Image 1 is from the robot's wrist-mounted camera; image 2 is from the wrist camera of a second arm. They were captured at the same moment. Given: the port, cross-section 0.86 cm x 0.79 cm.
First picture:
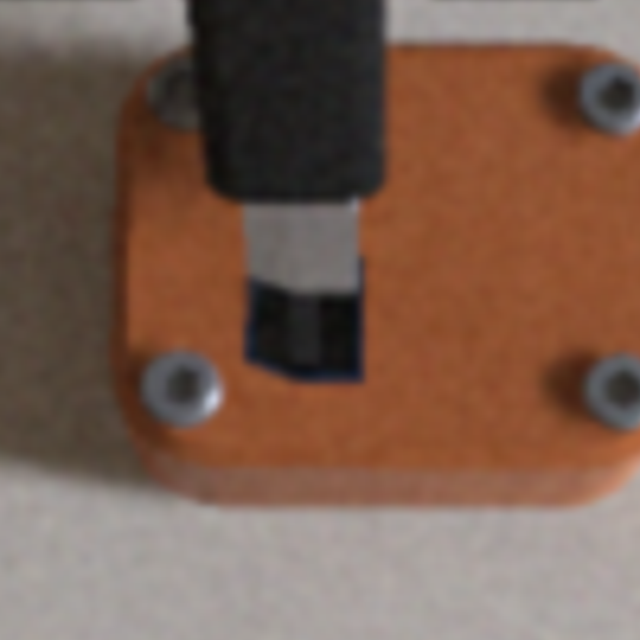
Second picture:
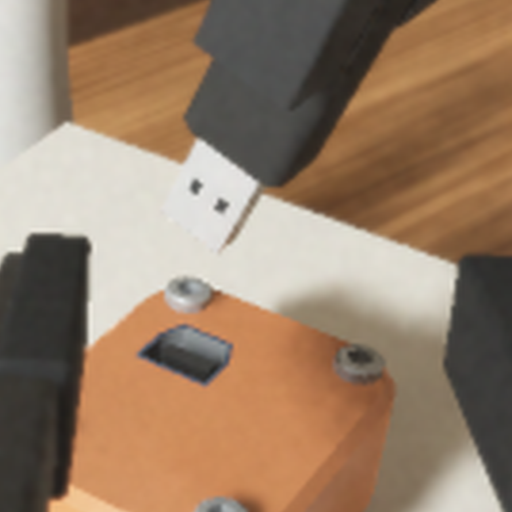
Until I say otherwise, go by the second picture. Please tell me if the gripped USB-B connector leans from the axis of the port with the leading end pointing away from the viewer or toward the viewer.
Away

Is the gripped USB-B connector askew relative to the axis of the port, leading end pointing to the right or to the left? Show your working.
Leading end at (204, 220)
10 mm back along its center line: (241, 154)
If it were straight, that would be at (213, 141)
The difference has a component of 28.8 px to the right
At about 9.41 px/mm, that's 28.8 / 9.41 = 3.1 mm
Its rear end leans asin(3.1 / 10) = 18° that way, so its leading end points to the left
Final answer: Left

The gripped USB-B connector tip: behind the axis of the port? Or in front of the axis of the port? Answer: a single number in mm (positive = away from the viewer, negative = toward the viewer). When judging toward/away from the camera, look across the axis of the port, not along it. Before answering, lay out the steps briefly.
The second picture: leading end at (204, 220), port at (189, 352)
The first picture: leading end at (304, 243), port at (305, 319)
Let g be the gap along the axis, d the offset away from the second picture's camera, and s the offset to the right in the second picture
s ≈ 0.0 mm
In the second picture it looks 14.7 mm out along the axis: 0.8 g + 0.61 d = 14.7
In the first picture it looks -0.1 mm across the axis (right is positive): -0.9 d - 0.44 s = -0.1
Solving: g = 18.3 mm, d = 0.1 mm
Final answer: +0.1
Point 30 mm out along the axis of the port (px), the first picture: (305, 184)
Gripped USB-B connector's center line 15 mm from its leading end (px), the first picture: (296, 94)
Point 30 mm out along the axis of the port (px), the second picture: (215, 129)
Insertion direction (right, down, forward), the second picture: [-0.03, 0.79, 0.62]
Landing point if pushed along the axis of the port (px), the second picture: (189, 352)
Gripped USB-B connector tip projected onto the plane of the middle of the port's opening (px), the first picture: (304, 319)
